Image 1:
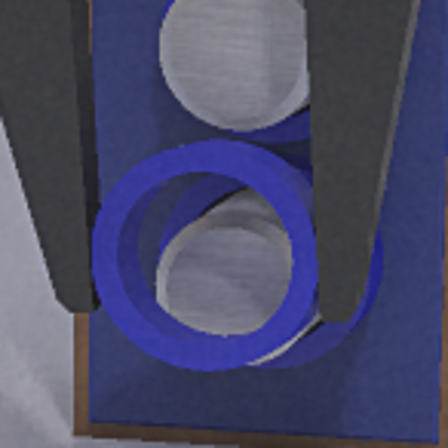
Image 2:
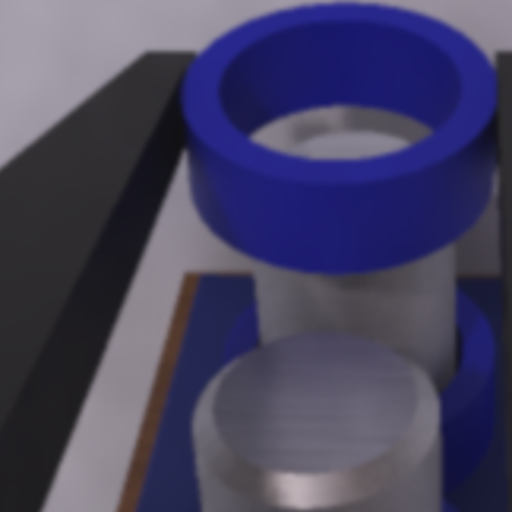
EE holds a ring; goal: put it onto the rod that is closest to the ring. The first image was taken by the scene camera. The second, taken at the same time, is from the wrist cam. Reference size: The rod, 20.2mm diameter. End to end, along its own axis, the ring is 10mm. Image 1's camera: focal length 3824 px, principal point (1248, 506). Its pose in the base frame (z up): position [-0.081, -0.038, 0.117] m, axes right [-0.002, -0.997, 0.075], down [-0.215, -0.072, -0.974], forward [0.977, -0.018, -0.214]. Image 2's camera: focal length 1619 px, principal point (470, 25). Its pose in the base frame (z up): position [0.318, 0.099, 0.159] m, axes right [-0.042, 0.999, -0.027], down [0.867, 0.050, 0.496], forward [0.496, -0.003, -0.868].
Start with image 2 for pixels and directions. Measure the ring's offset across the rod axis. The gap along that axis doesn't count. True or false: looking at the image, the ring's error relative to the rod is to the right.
False
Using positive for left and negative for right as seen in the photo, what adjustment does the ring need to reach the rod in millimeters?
-0.7 mm
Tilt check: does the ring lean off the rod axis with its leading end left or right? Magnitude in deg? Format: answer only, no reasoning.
Left, 1 degree
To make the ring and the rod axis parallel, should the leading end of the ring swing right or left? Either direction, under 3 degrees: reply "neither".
neither
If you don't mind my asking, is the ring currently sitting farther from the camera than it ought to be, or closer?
closer
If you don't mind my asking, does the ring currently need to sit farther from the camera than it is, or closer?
farther
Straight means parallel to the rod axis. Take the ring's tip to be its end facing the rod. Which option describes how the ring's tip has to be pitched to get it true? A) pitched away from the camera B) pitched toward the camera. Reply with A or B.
B
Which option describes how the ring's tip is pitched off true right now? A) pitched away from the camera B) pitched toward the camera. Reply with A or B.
A
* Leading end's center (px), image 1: (224, 250)
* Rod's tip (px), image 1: (231, 291)
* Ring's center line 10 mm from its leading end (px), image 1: (204, 258)
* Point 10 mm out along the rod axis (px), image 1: (215, 304)
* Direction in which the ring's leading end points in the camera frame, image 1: [-0.02, -0.17, 0.99]
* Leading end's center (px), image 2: (343, 175)
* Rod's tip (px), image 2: (350, 178)
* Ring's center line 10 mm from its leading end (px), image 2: (340, 86)
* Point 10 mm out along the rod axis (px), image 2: (346, 92)
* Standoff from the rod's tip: 4.8 mm
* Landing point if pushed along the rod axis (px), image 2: (345, 216)
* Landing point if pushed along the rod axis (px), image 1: (231, 244)
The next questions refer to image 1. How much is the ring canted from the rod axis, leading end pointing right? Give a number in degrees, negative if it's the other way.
1
